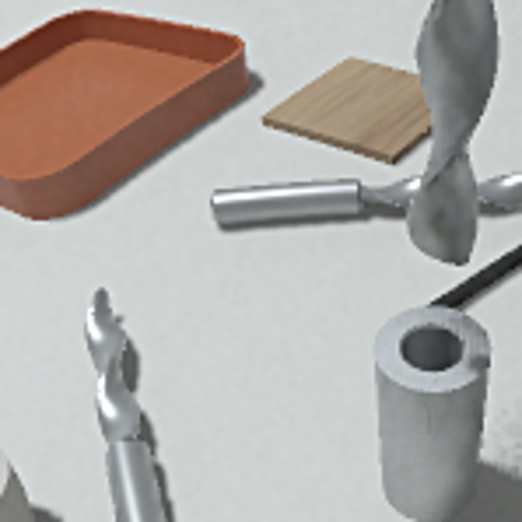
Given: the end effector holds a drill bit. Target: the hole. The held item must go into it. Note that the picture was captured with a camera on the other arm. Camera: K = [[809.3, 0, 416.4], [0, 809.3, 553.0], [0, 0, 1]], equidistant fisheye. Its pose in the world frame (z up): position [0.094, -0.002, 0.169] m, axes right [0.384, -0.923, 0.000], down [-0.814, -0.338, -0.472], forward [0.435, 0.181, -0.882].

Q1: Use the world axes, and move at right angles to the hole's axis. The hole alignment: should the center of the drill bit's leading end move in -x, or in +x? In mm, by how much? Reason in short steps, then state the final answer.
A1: Move right ≈ -0.8 mm, along [0.35, -0.94, 0.00]
Move away from the camera ≈ 1.7 mm, along [0.94, 0.35, 0.00]
x: -0.8 × 0.35 + 1.7 × 0.94 = 1.3 mm
Answer: +x, 1.3 mm
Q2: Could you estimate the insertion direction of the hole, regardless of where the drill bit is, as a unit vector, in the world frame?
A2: [0.00, 0.00, -1.00]
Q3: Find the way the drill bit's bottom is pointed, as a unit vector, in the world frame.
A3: [-0.11, 0.01, -0.99]
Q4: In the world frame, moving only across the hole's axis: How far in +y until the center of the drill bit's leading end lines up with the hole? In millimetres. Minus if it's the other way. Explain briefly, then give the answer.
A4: Move right ≈ -0.8 mm, along [0.35, -0.94, 0.00]
Move away from the camera ≈ 1.7 mm, along [0.94, 0.35, 0.00]
y: -0.8 × -0.94 + 1.7 × 0.35 = 1.3 mm
Answer: 1.3
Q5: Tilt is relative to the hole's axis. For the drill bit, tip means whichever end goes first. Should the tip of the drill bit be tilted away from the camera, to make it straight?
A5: Yes
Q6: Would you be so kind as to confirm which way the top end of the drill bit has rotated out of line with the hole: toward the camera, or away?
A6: Away
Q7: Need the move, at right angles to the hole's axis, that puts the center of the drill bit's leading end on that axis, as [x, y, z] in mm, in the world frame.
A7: [1.3, 1.4, 0.0]
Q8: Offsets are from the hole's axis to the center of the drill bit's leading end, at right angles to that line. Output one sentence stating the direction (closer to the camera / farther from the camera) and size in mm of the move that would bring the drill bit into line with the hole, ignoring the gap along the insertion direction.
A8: Move it 1.7 mm farther from the camera.
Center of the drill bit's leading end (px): [439, 250]
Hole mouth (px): [432, 346]
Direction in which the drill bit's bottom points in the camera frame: [-0.05, 0.55, 0.83]
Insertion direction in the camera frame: [0.00, 0.47, 0.88]
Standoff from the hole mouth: 27.0 mm
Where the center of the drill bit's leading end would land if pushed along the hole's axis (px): [436, 353]
